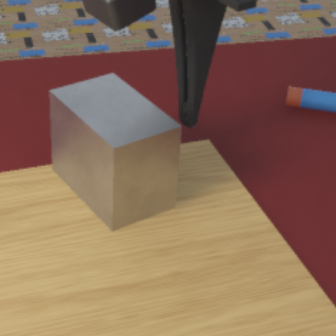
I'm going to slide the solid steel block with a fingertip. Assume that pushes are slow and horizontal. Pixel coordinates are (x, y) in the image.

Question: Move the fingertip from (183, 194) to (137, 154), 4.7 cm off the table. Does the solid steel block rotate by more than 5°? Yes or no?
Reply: No
